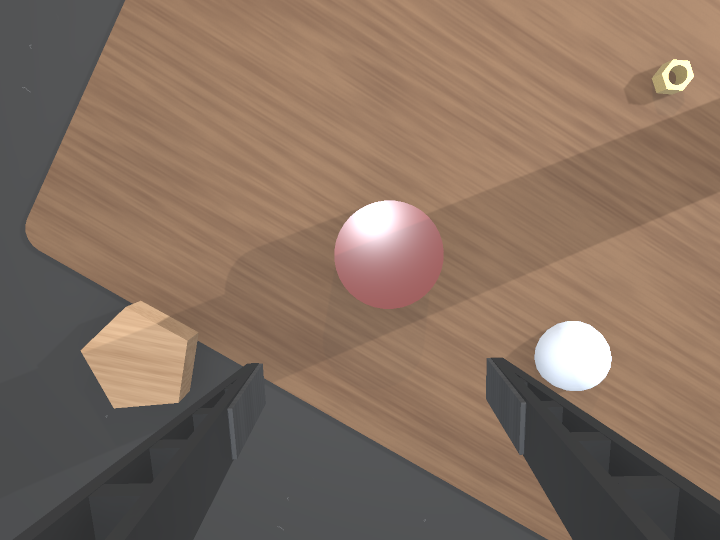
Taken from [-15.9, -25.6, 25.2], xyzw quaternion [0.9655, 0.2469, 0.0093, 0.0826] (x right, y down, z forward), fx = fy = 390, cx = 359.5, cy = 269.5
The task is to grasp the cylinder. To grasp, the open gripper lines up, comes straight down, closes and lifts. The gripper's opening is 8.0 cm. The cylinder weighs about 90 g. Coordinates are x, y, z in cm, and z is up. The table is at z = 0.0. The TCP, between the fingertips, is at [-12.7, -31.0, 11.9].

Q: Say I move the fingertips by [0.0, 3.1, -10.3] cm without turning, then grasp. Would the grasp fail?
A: No.
